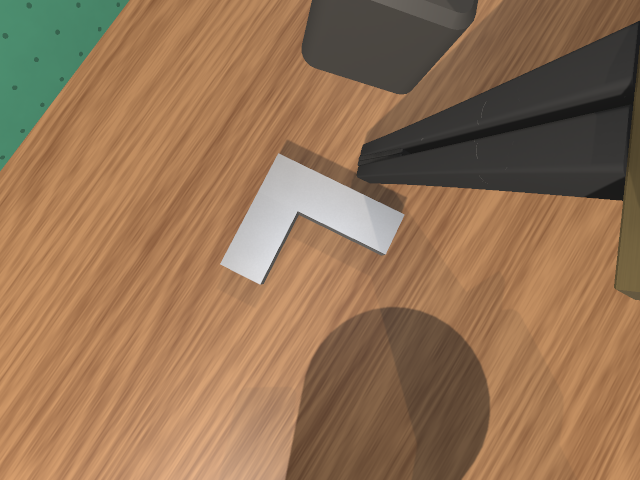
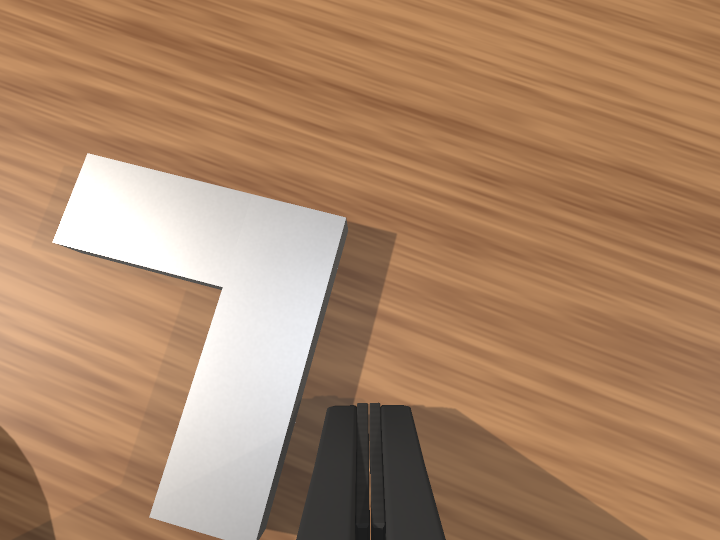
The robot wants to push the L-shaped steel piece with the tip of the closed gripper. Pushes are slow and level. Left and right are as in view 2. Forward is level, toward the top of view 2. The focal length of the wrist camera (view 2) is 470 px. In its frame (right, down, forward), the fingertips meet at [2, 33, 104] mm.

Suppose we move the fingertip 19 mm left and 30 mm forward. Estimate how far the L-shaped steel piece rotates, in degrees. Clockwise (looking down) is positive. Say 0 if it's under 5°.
-11

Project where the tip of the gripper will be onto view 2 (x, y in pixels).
[288, 285]

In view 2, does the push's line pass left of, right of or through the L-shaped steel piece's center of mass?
Right of it
